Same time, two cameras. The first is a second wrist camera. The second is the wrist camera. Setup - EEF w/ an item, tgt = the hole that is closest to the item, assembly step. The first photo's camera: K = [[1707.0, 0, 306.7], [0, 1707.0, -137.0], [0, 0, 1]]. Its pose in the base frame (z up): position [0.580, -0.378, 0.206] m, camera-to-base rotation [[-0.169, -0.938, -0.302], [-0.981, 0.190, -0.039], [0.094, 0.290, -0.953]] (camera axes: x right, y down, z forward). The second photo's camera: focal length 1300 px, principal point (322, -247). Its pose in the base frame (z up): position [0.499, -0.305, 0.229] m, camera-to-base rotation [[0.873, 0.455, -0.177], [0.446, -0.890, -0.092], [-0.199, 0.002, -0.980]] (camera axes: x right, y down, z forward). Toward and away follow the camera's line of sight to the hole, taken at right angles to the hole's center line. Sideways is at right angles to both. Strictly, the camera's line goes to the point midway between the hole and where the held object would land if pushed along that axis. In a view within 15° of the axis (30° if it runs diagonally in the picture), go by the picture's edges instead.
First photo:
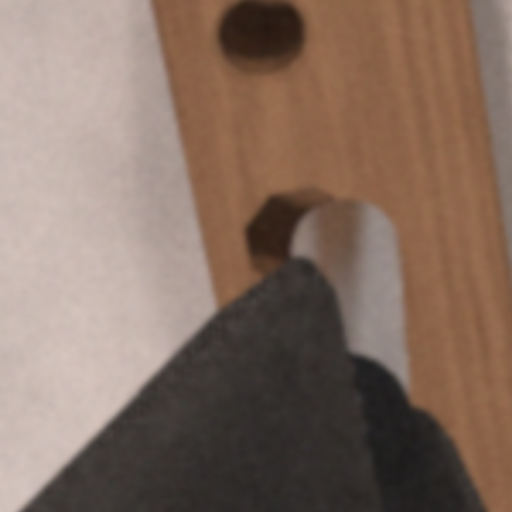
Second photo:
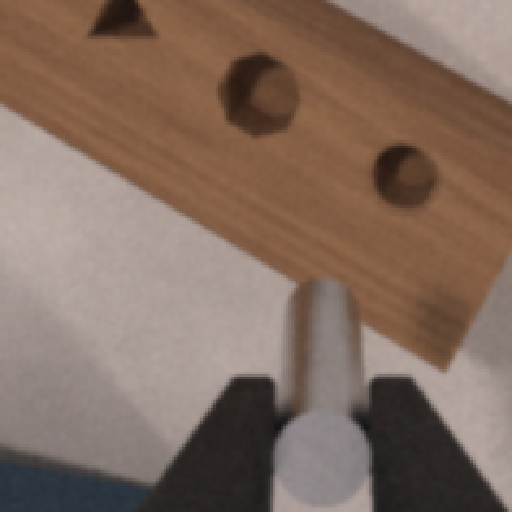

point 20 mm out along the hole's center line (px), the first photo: (276, 115)
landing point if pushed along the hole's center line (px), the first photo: (299, 48)

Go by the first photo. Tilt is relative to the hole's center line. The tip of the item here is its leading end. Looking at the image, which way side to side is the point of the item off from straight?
Right

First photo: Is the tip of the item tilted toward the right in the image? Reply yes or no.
yes
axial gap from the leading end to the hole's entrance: 45 mm

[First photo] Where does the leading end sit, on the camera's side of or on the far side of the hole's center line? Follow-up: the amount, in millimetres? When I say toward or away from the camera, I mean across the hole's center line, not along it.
2 mm to the far side

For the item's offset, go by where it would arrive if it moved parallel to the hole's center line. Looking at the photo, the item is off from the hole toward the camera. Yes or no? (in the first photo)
No
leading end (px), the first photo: (346, 250)
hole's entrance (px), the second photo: (402, 178)
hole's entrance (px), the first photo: (262, 38)

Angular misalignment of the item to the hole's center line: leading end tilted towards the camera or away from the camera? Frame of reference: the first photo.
away
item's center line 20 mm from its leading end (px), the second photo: (322, 398)
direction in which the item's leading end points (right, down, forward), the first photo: [0.03, -0.14, 0.99]
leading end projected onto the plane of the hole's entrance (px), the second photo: (379, 193)
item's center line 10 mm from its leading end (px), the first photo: (345, 294)
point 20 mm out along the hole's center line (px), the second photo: (382, 224)
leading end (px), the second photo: (322, 316)

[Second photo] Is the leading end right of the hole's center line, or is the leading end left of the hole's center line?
left

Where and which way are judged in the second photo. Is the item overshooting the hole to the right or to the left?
left
